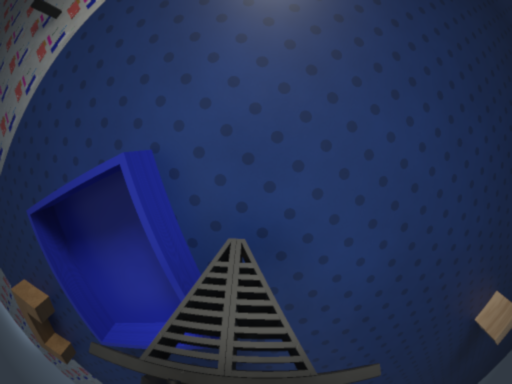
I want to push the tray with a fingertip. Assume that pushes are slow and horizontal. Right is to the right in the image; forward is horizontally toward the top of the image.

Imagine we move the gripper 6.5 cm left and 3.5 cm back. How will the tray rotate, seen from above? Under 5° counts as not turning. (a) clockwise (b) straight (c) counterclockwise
a

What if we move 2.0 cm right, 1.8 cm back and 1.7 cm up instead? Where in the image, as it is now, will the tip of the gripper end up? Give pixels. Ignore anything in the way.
[277, 295]

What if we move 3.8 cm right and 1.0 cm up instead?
[317, 256]
